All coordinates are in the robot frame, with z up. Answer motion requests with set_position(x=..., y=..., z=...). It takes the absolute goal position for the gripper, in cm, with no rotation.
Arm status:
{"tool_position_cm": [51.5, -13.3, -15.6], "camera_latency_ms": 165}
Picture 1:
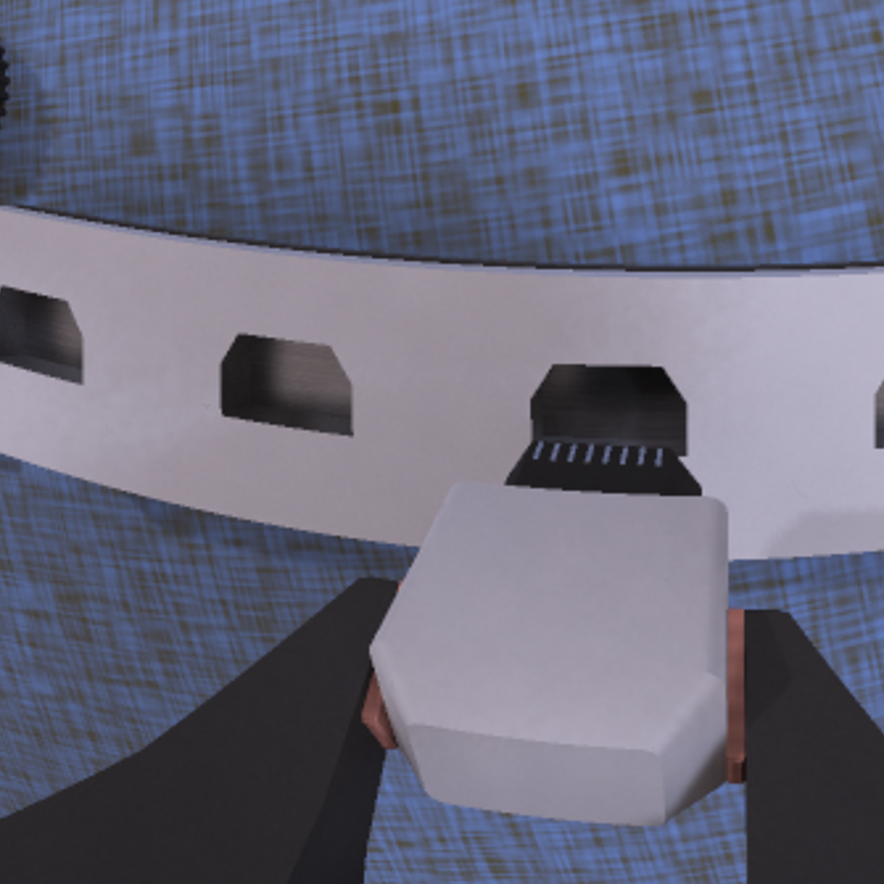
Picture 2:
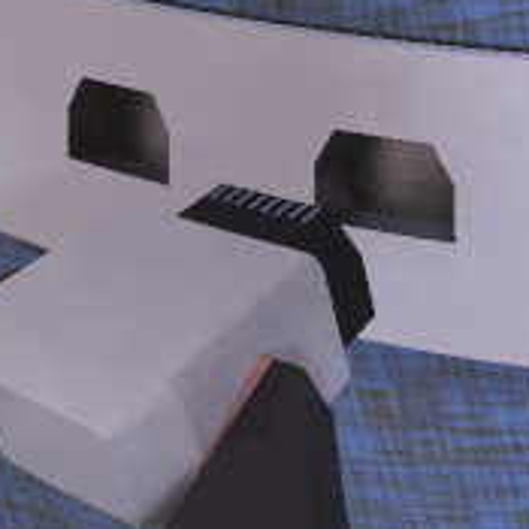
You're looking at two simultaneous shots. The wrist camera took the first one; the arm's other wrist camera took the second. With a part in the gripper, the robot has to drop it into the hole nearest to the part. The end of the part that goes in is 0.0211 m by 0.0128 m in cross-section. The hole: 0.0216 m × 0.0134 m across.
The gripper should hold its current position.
set_position(x=51.5, y=-13.3, z=-15.6)
